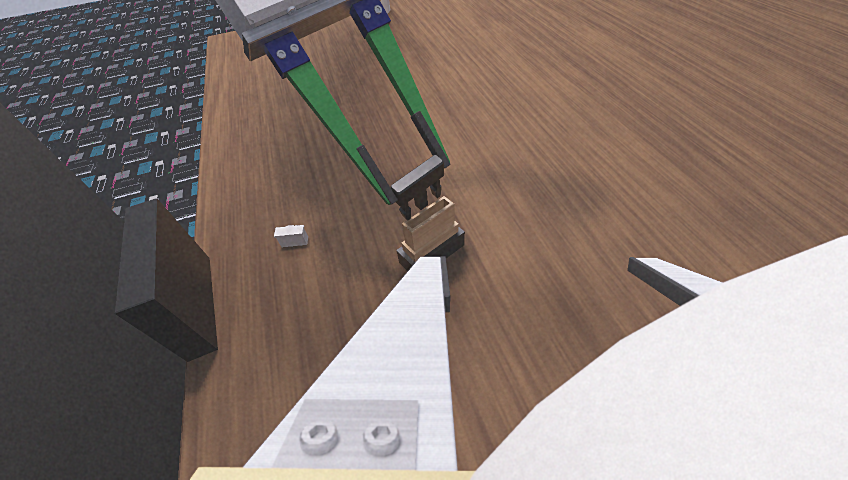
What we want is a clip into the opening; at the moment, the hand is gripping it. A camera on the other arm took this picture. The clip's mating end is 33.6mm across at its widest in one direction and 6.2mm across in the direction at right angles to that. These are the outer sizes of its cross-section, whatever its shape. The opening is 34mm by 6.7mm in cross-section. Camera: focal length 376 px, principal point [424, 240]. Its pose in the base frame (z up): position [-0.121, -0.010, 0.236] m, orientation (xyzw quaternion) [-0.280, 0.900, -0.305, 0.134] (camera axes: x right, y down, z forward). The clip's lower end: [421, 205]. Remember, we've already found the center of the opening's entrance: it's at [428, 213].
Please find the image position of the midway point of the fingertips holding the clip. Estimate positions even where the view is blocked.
[420, 184]

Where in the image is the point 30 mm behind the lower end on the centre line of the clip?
[417, 178]

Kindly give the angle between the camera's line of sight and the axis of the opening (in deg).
42.9°

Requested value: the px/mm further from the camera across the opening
1.1

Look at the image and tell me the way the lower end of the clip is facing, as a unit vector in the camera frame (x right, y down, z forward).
[0.07, 0.49, 0.87]

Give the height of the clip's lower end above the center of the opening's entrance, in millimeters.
2.1 mm

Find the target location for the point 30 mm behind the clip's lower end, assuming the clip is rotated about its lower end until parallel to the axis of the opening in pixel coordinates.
[418, 172]

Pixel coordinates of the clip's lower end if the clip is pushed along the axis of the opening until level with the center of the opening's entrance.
[421, 207]

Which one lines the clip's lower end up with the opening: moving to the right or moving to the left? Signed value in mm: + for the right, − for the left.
+4.1

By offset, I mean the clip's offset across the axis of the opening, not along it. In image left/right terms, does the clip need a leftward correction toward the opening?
No

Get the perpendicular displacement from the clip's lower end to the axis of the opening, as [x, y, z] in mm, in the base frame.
[-6.9, 1.9, 0.0]

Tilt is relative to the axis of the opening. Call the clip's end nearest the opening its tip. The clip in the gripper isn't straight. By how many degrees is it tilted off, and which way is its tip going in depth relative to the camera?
9.4°, tip away from the camera

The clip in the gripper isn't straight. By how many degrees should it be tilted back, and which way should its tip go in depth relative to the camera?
9.4°, tip toward the camera

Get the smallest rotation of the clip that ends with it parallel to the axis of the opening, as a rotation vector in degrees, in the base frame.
[8, 5, 0]

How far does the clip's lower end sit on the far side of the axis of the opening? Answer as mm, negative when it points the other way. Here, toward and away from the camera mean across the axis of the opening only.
+5.9

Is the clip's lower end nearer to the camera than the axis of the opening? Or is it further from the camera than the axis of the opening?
Further

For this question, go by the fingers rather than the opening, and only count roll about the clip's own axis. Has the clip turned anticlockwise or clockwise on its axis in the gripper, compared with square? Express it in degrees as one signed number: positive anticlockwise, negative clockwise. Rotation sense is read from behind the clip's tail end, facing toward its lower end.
0.0
